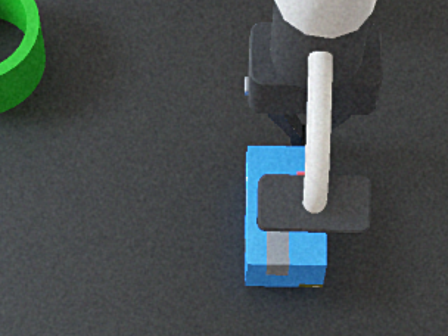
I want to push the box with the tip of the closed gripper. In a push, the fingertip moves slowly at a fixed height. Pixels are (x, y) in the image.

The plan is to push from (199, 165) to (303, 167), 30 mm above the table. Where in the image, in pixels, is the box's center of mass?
(284, 216)

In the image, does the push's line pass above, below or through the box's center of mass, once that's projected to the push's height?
Above it

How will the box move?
It slides, and turns clockwise by about 40° (seen from above).
